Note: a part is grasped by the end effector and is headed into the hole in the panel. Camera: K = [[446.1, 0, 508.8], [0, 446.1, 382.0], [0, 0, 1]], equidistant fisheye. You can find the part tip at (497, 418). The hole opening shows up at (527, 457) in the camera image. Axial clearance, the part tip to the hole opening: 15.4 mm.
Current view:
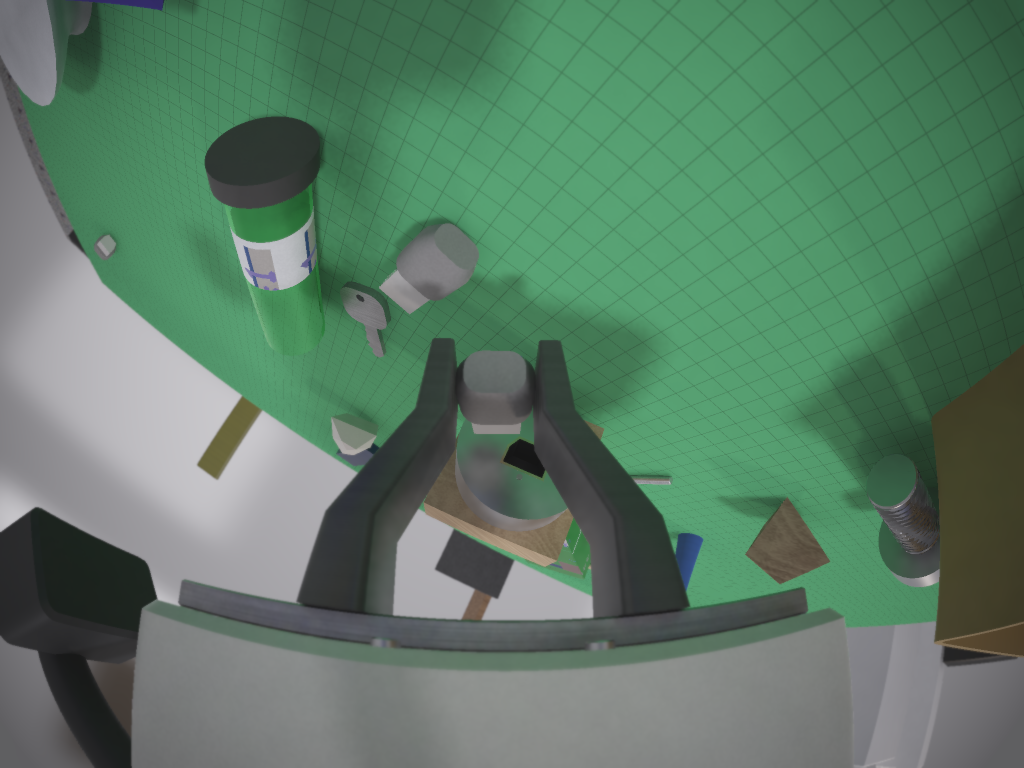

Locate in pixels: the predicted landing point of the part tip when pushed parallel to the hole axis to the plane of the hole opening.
(492, 437)
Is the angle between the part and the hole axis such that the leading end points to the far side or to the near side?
Far side
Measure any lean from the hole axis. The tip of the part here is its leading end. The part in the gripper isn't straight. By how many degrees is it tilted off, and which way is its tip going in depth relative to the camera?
9°, tip away from the camera
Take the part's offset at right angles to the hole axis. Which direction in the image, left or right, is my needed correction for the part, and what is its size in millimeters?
Right, 13.7 mm
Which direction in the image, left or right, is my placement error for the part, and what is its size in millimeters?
Left, 13.7 mm
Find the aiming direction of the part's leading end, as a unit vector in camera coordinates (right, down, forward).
[-0.01, 0.38, 0.92]
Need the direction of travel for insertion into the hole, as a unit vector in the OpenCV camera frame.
[-0.14, 0.49, 0.86]
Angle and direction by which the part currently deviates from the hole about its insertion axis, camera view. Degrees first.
23° counterclockwise
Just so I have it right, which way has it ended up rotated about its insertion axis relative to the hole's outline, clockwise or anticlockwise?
Anticlockwise
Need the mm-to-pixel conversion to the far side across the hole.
2.7
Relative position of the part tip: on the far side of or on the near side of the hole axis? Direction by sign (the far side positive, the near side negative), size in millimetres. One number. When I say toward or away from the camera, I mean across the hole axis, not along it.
1.8
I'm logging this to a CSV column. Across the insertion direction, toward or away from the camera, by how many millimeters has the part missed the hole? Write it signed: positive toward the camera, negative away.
-1.8
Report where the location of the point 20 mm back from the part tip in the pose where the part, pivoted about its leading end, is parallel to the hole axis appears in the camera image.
(505, 387)
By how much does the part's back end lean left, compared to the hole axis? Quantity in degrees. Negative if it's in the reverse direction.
4
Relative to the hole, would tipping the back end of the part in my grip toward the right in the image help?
Yes
